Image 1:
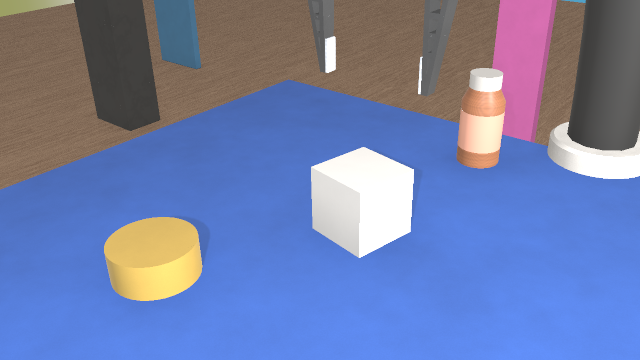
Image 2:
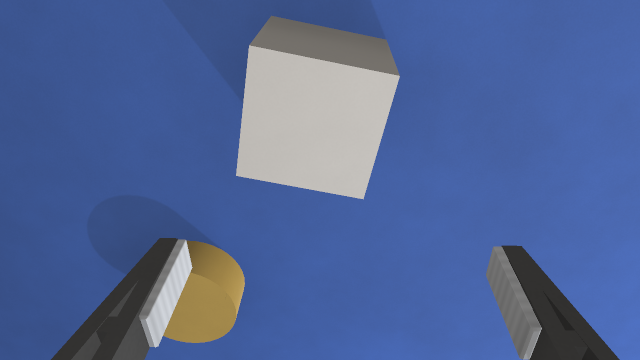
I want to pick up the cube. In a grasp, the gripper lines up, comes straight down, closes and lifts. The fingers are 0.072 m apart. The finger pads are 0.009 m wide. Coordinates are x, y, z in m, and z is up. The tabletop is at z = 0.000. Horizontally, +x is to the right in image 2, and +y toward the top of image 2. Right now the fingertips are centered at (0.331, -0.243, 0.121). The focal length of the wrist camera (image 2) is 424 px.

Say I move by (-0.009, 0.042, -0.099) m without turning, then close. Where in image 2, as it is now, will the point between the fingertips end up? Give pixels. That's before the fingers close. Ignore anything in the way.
(319, 1)

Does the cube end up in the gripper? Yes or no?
No

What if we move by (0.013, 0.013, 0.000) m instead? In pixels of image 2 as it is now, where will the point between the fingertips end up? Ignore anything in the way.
(398, 215)

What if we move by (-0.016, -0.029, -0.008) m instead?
(281, 312)

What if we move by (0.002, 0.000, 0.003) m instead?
(345, 266)

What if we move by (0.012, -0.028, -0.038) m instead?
(370, 243)

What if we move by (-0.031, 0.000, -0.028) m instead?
(233, 191)

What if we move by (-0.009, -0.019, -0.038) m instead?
(311, 222)
